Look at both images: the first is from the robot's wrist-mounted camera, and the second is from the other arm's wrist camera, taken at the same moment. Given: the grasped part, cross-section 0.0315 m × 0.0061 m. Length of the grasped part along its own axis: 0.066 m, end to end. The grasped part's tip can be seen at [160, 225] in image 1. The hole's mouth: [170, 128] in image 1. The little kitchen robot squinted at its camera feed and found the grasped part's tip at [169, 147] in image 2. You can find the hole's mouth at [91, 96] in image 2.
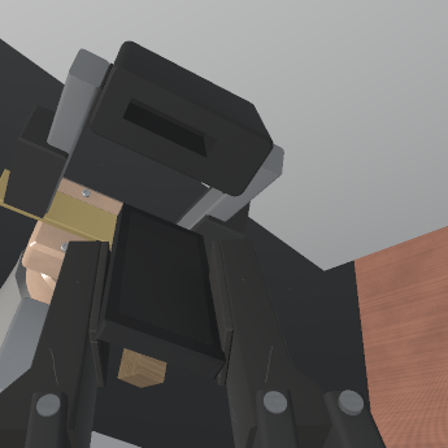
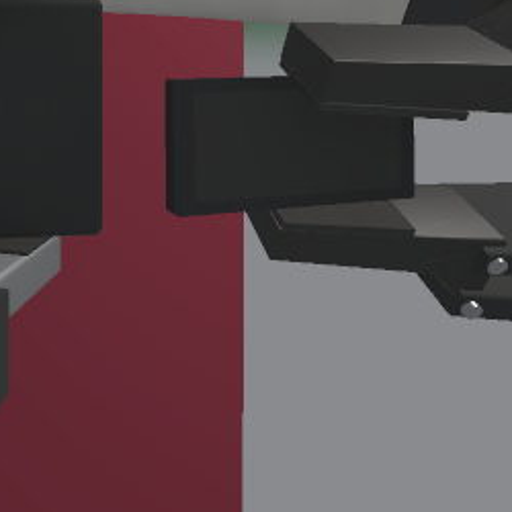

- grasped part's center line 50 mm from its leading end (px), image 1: [161, 310]
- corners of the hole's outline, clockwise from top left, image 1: [131, 97], [218, 139], [207, 158], [122, 118]
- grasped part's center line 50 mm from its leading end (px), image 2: [353, 137]
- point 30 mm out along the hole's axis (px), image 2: [193, 95]
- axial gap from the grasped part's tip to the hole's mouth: 11.7 mm
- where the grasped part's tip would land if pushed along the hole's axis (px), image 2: [120, 147]
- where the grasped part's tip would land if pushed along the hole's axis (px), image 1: [160, 209]
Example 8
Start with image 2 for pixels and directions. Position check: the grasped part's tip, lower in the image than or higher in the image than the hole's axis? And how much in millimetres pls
lower, 13.1 mm
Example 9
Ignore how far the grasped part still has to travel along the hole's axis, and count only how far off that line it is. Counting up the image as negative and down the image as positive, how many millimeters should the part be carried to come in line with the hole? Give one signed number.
-13.1 mm
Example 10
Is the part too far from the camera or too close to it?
Too close to the camera, by 29.7 mm.
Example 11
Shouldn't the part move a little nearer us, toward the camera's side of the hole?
No
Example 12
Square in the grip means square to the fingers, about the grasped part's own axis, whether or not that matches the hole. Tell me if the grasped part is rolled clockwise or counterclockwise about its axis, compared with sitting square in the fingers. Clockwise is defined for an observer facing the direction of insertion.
clockwise
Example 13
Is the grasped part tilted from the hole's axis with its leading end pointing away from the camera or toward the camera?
toward
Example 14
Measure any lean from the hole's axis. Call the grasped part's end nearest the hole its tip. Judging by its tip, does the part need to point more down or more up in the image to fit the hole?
up
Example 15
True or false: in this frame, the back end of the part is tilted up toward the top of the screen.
True
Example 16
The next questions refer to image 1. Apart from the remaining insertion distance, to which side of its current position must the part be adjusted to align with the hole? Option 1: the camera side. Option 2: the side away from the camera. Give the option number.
1
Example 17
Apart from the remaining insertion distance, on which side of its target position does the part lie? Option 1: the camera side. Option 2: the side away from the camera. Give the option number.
2
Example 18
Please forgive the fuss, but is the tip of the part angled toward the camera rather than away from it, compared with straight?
No
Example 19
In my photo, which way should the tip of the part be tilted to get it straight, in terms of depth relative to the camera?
Toward the camera
